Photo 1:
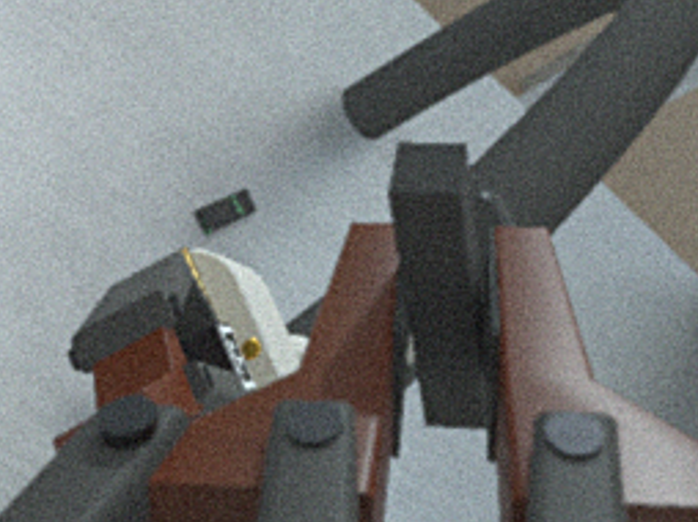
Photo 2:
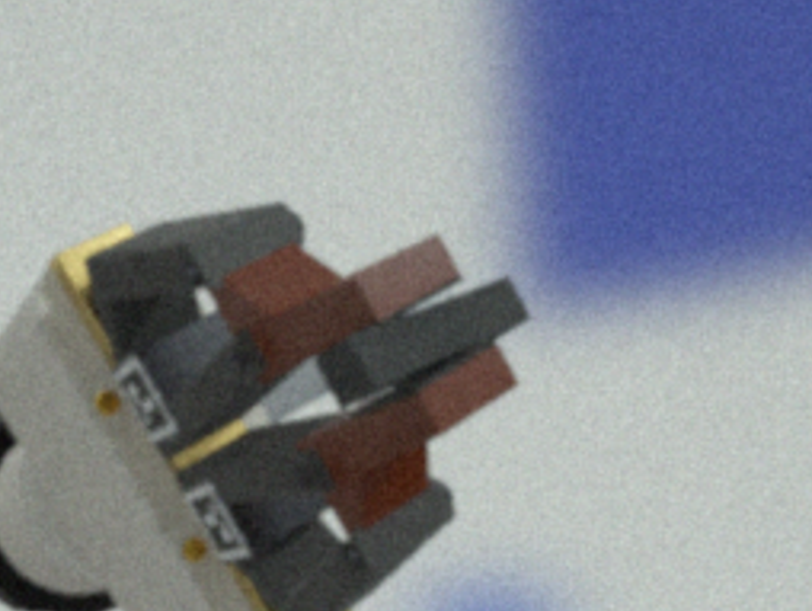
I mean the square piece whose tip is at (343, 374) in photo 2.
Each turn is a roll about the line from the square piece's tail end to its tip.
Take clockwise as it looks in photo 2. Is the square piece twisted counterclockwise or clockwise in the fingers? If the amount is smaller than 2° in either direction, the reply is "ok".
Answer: counterclockwise
